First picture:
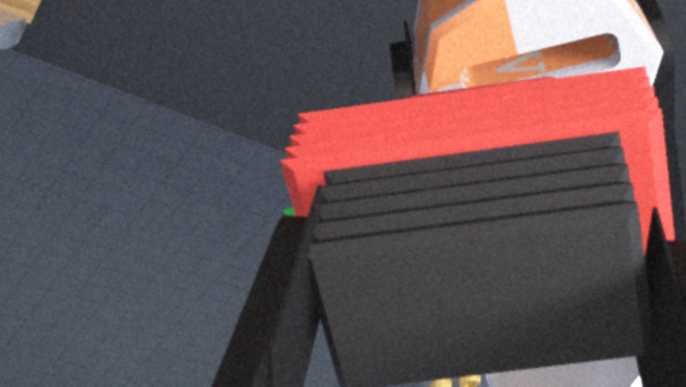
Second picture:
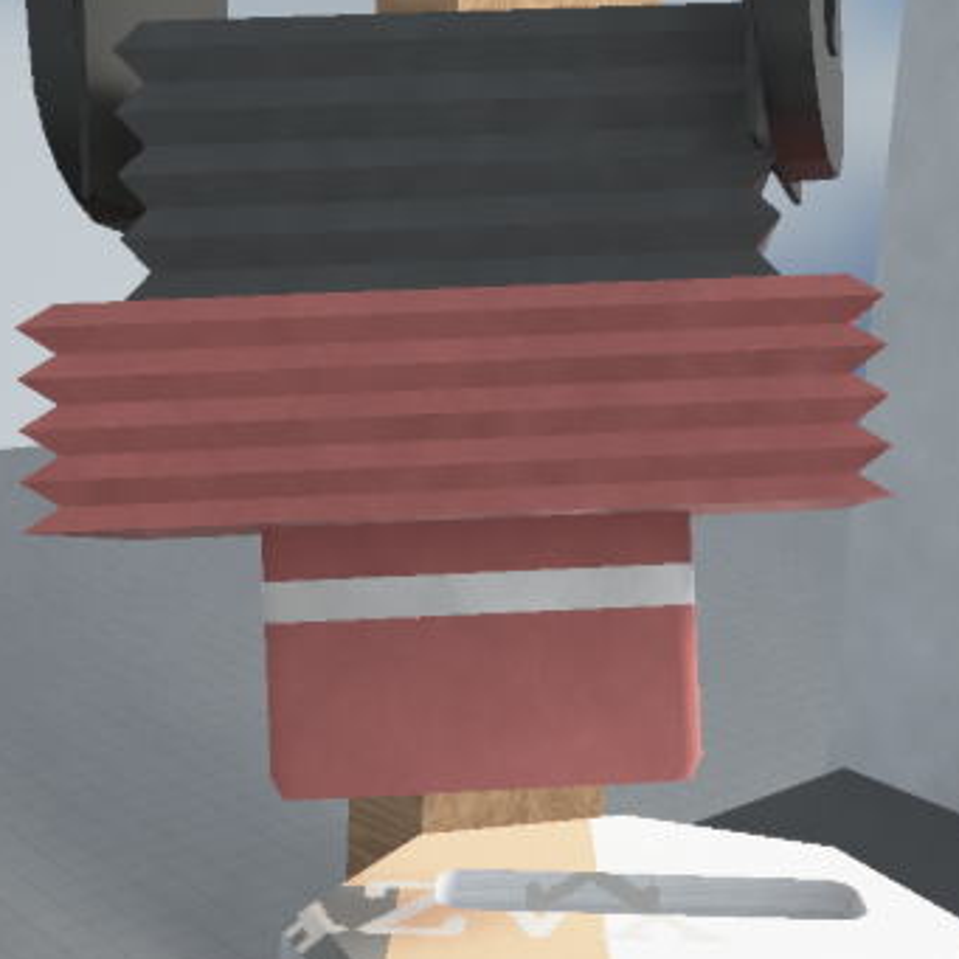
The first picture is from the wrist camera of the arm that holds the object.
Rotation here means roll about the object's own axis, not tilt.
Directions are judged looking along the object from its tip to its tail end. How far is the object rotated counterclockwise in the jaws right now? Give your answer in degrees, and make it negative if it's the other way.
-13
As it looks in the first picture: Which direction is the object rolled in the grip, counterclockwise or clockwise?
Counterclockwise
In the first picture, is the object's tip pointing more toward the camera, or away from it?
Away
